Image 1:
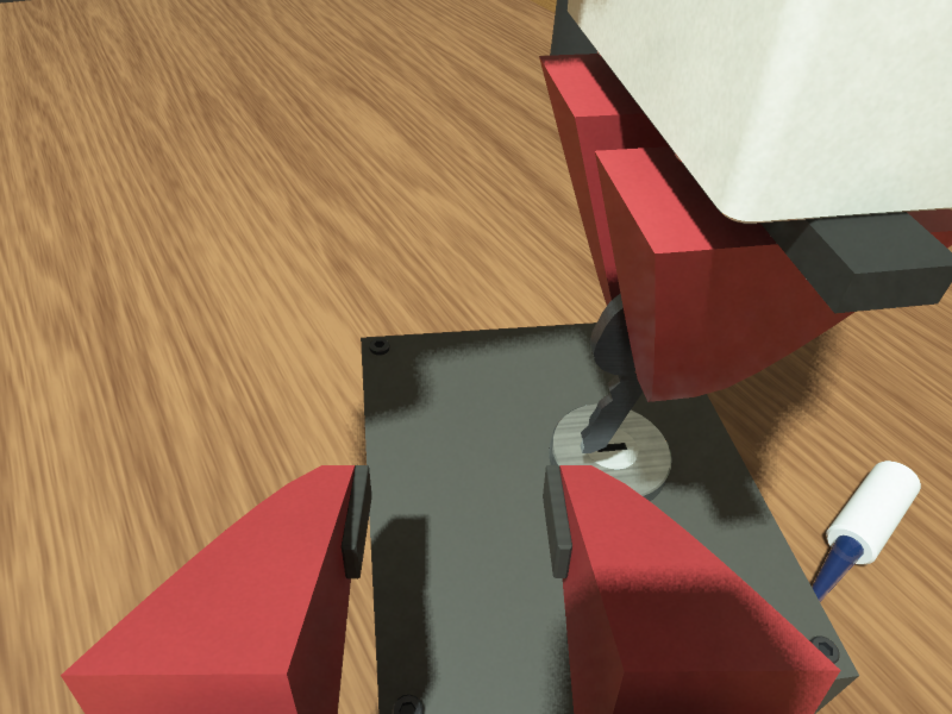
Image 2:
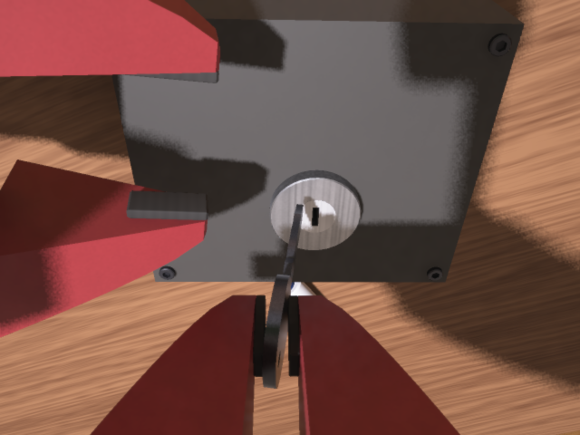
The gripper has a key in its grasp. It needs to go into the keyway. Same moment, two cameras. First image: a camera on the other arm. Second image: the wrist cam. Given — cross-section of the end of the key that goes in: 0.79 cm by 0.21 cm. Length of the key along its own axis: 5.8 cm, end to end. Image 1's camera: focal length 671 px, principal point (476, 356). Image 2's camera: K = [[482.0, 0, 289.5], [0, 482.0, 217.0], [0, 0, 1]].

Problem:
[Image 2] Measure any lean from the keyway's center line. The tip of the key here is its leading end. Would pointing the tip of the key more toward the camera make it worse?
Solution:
Yes
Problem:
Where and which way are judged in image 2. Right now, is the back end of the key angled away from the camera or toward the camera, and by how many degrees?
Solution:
Away from the camera, 6 degrees
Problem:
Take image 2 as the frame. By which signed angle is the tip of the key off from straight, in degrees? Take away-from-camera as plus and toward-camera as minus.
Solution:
-6°
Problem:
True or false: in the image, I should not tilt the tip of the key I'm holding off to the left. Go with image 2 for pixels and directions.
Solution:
False
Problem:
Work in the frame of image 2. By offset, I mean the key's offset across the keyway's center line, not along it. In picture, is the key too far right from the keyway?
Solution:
No
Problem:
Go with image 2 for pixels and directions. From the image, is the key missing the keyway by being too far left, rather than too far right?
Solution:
Yes
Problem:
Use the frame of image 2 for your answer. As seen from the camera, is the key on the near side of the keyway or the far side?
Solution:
near
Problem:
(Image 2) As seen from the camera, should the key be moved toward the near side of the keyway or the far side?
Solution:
far
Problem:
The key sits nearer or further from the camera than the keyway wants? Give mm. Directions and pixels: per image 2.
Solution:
Nearer, 10.5 mm.
